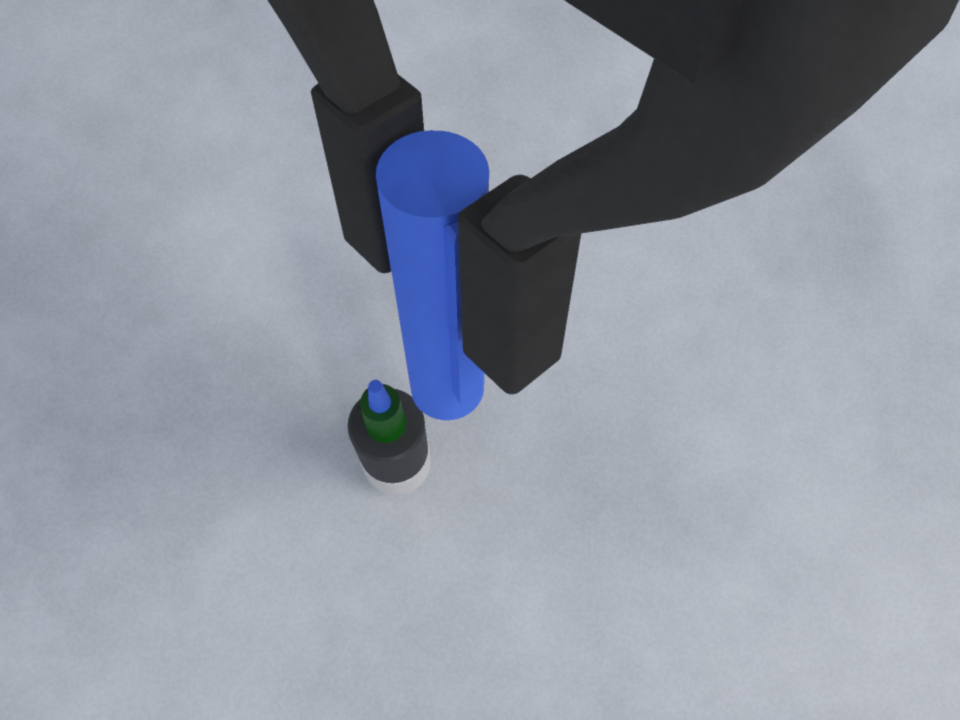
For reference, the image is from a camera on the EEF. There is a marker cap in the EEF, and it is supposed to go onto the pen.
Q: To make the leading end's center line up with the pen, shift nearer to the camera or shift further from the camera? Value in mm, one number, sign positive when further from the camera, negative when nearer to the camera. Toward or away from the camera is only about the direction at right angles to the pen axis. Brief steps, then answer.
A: Leading end at [447, 387], pen at [375, 386]
Gap along the axis ≈ 2.3 mm
Pushed straight on, it lands at [447, 392]
Its miss has a component of 17.9 px nearer to the camera
Scale that way ≈ 5.85 px/mm
Offset = 17.9 / 5.85 = 3.1 mm
=> 3.1
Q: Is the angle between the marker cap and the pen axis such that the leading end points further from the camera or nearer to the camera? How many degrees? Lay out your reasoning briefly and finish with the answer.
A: If it were straight, the marker cap would be seen about 19° from end-on
It's seen about 26° from end-on
Its back end leans 26 - 19 = 7° further from the camera, so its leading end points nearer to the camera
=> 7 degrees nearer
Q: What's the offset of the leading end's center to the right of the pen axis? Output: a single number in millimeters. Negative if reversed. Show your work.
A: Leading end at [447, 387], pen at [375, 386]
Gap along the axis ≈ 2.3 mm
Pushed straight on, it lands at [447, 392]
Its miss has a component of 70.5 px to the right
Scale that way ≈ 6.23 px/mm
Offset = 70.5 / 6.23 = 11.3 mm
=> 11.3
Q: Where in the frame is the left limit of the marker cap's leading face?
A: [411, 393]
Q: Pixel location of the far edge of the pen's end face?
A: [374, 379]
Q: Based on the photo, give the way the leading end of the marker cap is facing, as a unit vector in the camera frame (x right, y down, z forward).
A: [-0.01, 0.47, 0.88]
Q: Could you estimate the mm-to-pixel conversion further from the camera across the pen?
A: 5.8
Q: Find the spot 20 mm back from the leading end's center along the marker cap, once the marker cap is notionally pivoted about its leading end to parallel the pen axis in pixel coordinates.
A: [445, 338]
